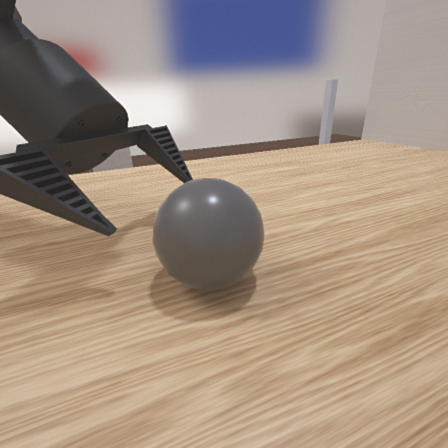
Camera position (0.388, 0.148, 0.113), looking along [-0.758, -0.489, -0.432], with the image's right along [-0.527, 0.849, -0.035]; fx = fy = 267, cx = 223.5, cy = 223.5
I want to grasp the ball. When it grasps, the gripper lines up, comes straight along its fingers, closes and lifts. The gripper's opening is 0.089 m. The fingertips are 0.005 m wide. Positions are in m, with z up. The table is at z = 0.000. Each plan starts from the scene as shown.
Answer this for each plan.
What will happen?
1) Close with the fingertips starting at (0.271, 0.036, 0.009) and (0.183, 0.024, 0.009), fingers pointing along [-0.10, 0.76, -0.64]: A finger hits the ball on the way in.
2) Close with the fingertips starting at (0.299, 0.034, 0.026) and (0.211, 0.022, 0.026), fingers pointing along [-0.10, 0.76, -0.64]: A finger catches its edge, and pushes it aside.
